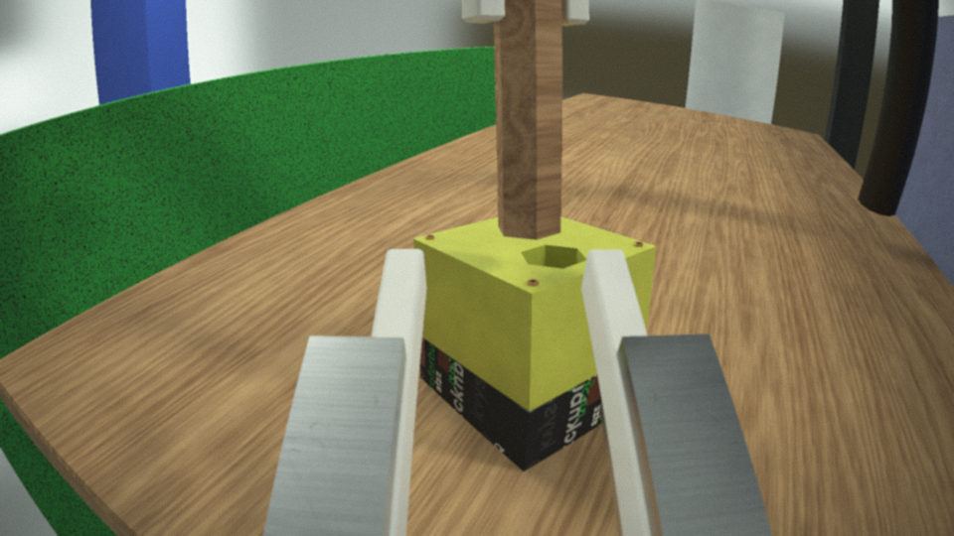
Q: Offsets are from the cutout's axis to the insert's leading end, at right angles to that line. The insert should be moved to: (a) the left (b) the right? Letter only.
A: b
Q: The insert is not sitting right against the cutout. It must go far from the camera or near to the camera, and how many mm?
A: Far from the camera, by 14.9 mm.
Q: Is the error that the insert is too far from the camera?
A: No
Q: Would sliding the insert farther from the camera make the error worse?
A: No
